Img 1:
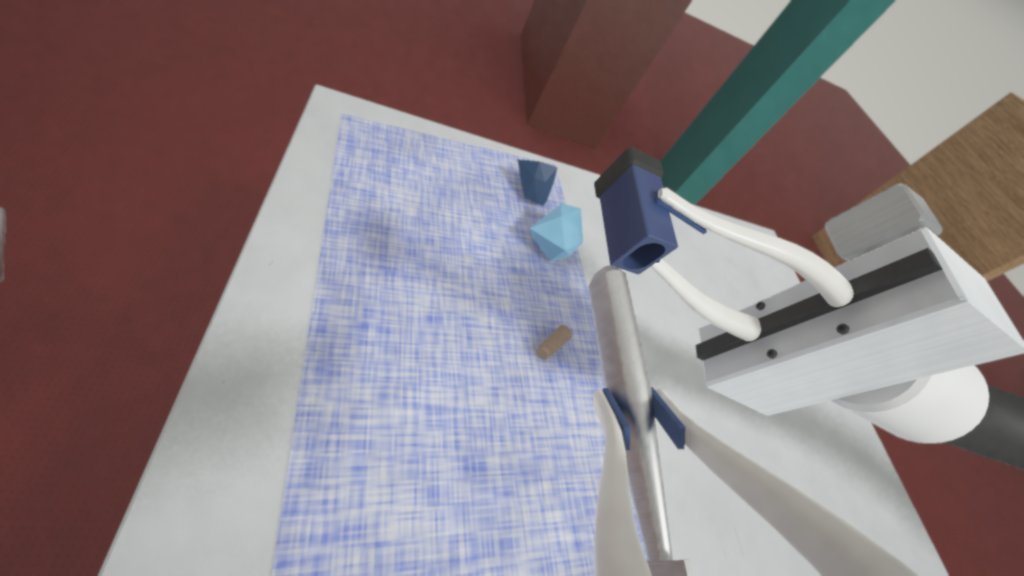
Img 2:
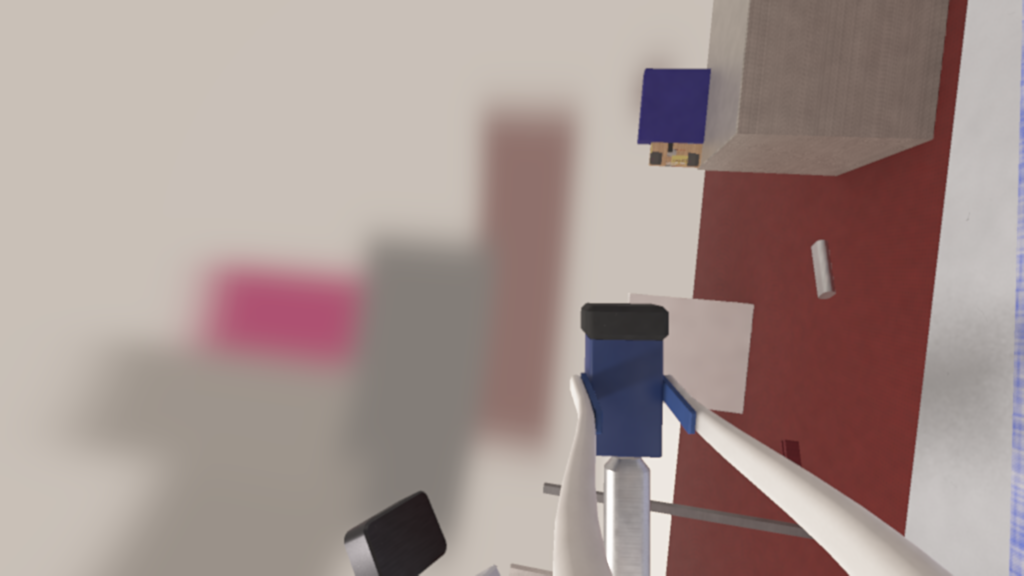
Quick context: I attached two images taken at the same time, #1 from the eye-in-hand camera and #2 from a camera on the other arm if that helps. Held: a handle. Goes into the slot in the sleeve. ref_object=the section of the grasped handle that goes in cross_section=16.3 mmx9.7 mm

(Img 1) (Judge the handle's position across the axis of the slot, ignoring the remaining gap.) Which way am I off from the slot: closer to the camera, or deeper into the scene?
Closer to the camera.
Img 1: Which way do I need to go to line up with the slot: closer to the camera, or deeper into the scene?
Deeper into the scene.
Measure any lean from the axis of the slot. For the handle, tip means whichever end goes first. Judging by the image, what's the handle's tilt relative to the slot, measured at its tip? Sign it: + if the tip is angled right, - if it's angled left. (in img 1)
-2°
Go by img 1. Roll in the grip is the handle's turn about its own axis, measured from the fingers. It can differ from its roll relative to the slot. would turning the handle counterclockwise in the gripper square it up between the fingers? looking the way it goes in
yes
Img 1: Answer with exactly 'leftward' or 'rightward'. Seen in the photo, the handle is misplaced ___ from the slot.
leftward
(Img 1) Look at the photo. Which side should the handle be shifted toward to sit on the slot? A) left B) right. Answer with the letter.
B
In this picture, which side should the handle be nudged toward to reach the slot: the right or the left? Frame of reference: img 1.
It should be nudged toward the right.
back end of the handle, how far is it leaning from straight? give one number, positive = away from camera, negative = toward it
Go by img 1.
+2°
